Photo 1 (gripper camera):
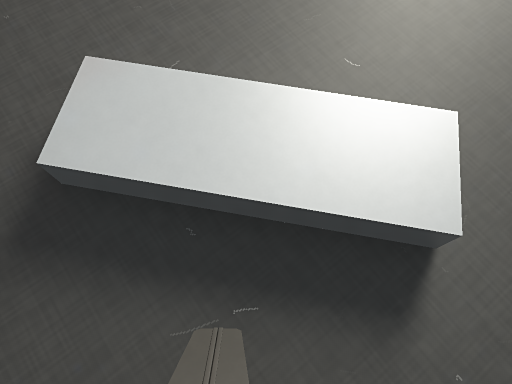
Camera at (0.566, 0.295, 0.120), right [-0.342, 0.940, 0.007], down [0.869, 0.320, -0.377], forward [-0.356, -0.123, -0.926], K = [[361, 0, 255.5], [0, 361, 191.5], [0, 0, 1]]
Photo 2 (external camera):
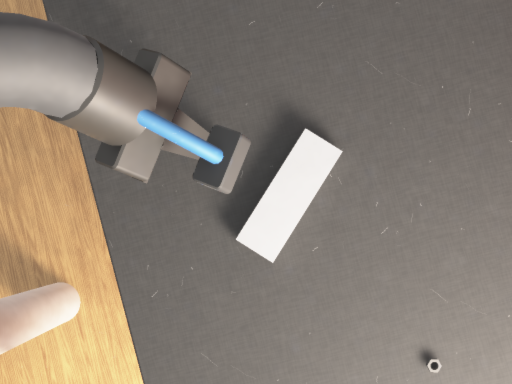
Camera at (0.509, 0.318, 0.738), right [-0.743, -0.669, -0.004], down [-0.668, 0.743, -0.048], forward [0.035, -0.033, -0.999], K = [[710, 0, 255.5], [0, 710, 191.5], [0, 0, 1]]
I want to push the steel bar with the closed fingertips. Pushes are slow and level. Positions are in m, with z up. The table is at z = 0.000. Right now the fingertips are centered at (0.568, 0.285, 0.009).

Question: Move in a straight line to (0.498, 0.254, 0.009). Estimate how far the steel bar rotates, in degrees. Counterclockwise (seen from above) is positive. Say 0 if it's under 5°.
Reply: -27

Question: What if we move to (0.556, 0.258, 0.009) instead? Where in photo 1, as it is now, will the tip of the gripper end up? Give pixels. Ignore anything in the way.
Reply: (151, 264)
